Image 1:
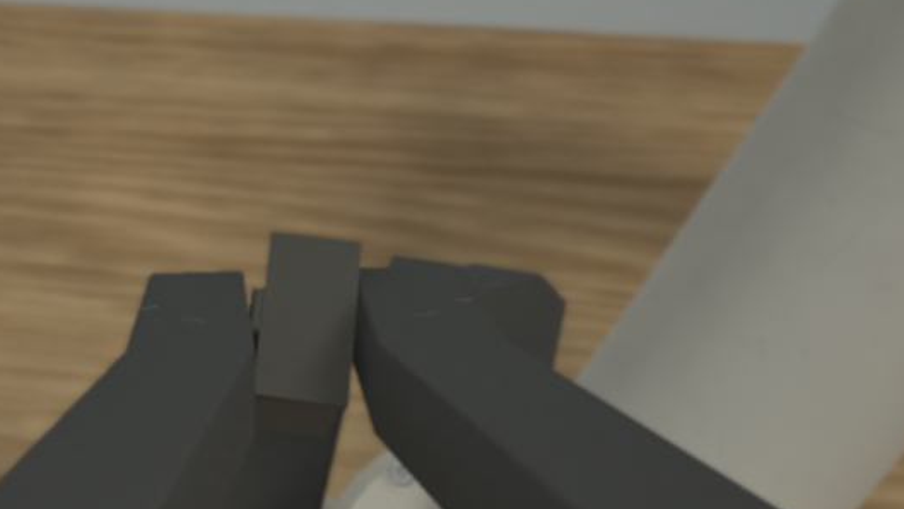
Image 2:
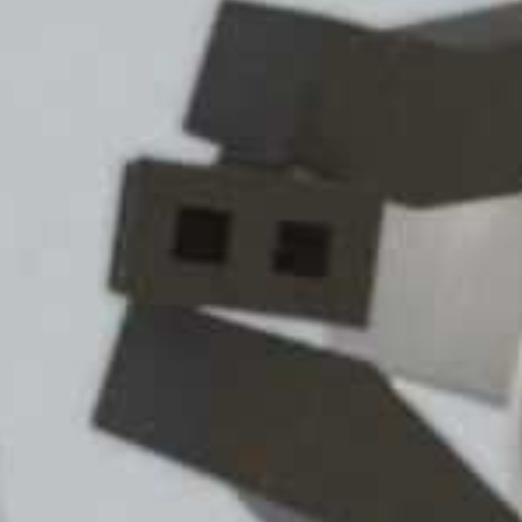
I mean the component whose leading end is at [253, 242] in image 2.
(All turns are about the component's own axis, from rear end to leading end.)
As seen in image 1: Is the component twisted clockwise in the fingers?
Yes

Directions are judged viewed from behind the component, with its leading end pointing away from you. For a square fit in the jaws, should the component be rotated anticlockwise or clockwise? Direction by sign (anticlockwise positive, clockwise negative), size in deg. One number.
9

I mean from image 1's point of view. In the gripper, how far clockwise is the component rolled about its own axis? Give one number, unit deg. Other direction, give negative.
9

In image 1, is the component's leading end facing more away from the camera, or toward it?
Away
